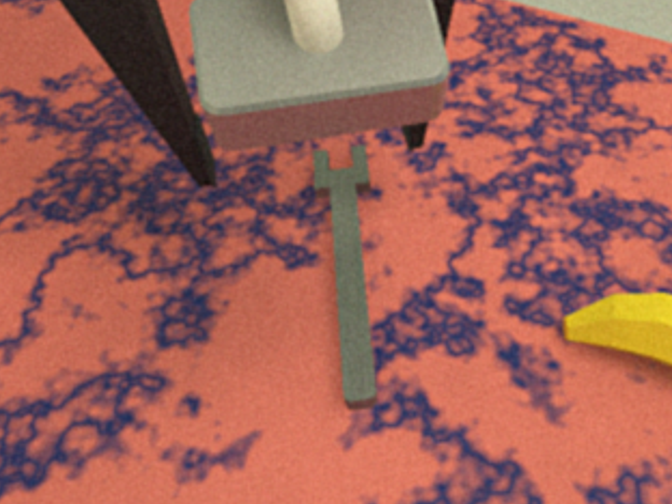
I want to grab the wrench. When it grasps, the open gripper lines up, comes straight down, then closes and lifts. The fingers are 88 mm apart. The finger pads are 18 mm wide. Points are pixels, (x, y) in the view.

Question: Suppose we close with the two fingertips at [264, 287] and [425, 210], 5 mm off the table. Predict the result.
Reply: It's held firmly, and lifts cleanly.
